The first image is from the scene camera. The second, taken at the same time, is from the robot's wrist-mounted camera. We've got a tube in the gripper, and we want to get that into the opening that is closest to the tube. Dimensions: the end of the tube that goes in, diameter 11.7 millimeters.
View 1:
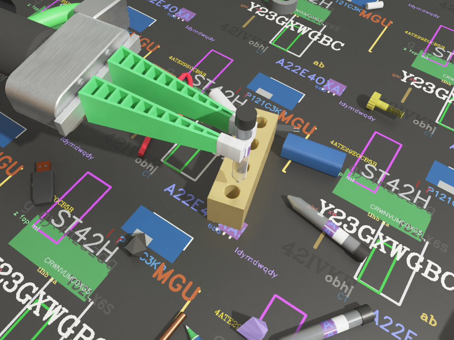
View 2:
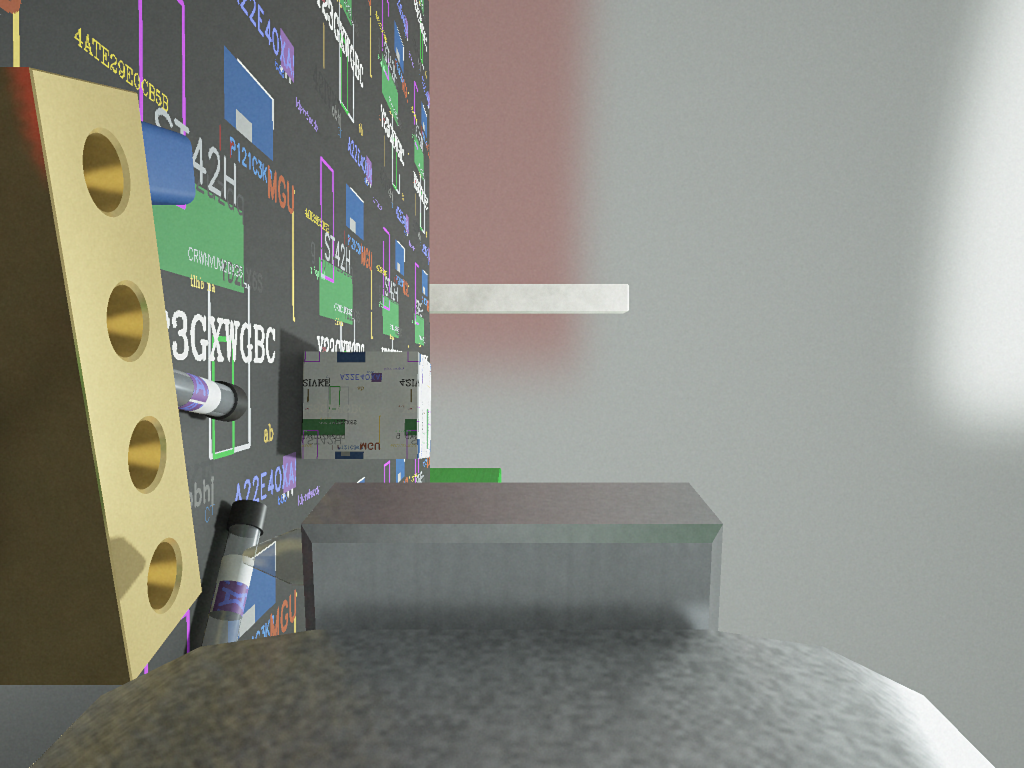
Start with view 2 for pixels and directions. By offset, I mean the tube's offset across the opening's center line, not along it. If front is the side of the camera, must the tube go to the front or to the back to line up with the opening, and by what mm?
To the front, 2.2 mm.
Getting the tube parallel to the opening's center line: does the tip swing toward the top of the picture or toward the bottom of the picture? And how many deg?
0°
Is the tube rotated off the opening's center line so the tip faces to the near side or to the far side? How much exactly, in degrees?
0°
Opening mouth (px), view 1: (231, 191)
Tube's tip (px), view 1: (238, 181)
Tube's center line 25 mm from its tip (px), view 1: (240, 164)
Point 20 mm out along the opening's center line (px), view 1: (233, 178)
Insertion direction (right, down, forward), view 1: [-0.04, 0.54, 0.84]
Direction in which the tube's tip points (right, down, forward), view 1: [-0.04, 0.54, 0.84]
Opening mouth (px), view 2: (165, 575)
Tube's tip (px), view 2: (244, 556)
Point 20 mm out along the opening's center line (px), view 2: (263, 575)
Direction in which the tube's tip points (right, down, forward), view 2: [-1.00, 0.00, 0.00]
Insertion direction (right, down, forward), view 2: [-1.00, 0.00, 0.00]
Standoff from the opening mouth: 0.0151 m
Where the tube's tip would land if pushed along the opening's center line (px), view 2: (172, 556)
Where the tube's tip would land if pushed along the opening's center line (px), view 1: (237, 190)
